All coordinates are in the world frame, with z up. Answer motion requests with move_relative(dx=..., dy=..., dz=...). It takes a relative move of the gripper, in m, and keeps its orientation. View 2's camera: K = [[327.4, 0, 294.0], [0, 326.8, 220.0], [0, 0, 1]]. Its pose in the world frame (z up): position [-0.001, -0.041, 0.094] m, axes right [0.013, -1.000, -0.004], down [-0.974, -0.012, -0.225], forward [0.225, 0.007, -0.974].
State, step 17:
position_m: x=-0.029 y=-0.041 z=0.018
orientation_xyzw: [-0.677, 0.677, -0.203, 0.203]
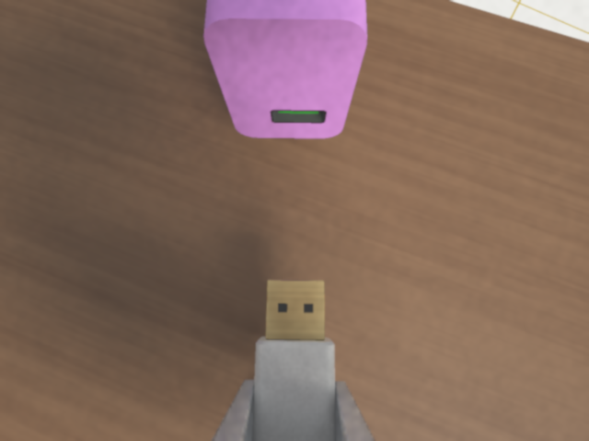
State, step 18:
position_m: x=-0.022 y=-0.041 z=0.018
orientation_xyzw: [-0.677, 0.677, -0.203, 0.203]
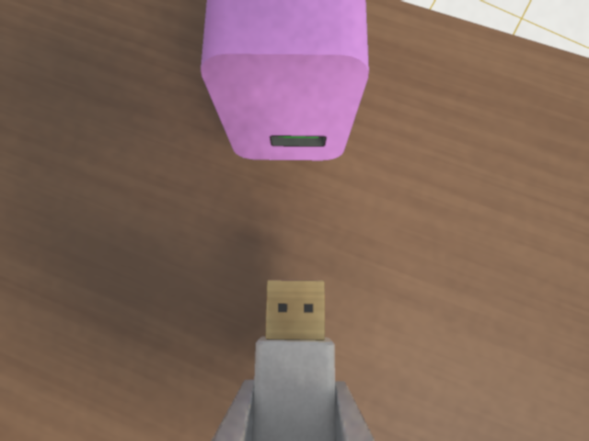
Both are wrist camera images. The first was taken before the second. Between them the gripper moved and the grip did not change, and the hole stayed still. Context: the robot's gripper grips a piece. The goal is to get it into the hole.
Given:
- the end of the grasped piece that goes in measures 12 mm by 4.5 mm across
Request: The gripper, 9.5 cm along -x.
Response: move_relative(dx=-0.095, dy=0.000, dz=0.000)
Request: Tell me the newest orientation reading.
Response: [-0.677, 0.677, -0.203, 0.203]
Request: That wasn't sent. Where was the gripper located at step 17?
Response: x=-0.029 y=-0.041 z=0.018
